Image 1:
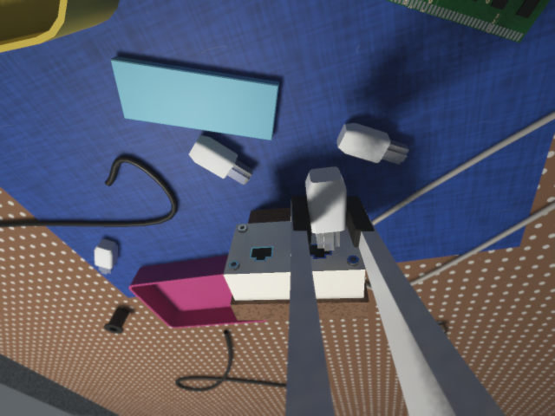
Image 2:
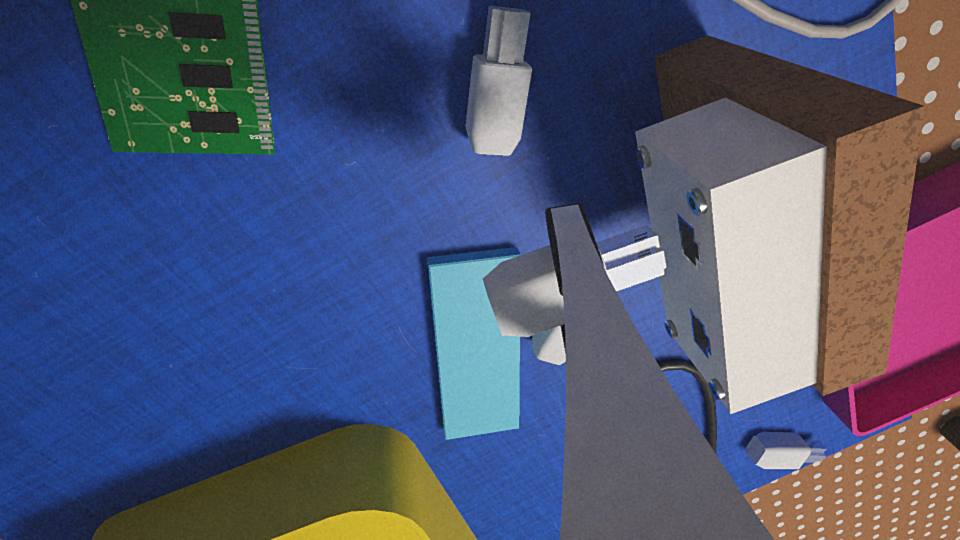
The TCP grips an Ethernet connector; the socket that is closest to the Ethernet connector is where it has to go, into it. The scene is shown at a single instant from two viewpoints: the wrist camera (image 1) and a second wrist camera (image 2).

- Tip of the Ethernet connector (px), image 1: [328, 243]
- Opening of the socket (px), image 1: [319, 249]
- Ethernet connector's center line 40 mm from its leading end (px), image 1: [325, 182]
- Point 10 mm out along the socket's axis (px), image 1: [318, 237]
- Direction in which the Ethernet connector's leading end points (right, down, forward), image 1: [0.14, 0.76, 0.63]
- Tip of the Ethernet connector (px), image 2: [656, 249]
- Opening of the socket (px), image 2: [687, 242]
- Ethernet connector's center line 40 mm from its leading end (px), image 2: [507, 301]
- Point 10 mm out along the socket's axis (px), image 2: [652, 255]
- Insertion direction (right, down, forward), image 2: [0.94, -0.35, -0.03]
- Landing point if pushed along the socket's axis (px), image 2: [694, 234]
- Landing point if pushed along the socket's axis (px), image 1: [328, 255]
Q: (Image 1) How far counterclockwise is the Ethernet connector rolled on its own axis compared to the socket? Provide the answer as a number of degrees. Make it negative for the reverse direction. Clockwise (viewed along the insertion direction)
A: 4
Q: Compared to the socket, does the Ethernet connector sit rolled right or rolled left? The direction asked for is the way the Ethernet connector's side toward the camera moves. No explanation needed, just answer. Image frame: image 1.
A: Right
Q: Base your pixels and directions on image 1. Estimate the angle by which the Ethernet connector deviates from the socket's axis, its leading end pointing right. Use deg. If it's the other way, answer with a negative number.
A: -1
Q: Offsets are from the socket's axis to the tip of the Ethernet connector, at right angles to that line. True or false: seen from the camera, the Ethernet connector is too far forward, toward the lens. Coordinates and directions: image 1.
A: True
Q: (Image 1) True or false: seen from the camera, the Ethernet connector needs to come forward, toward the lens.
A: False
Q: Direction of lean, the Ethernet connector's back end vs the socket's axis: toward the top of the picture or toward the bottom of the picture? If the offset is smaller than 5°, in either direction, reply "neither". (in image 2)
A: neither
